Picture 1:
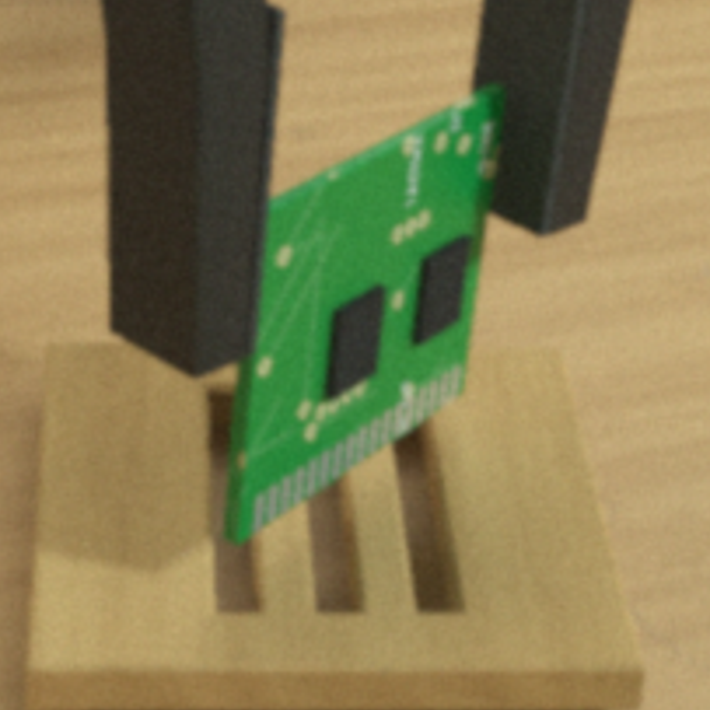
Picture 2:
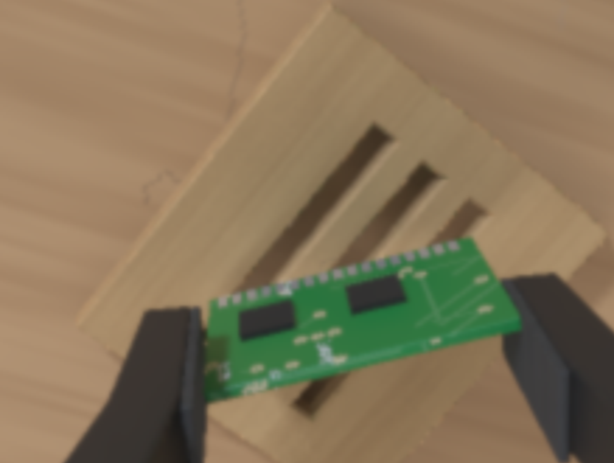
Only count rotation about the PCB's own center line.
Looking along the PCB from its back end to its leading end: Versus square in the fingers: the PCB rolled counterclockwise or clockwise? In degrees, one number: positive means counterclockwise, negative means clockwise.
+9

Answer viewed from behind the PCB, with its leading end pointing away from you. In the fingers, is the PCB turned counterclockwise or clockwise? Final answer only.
Counterclockwise

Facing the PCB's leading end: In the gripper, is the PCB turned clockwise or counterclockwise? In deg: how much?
Clockwise, 9°

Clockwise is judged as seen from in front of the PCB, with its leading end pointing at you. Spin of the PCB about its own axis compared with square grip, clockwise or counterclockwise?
Clockwise

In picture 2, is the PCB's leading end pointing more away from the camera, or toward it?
Away
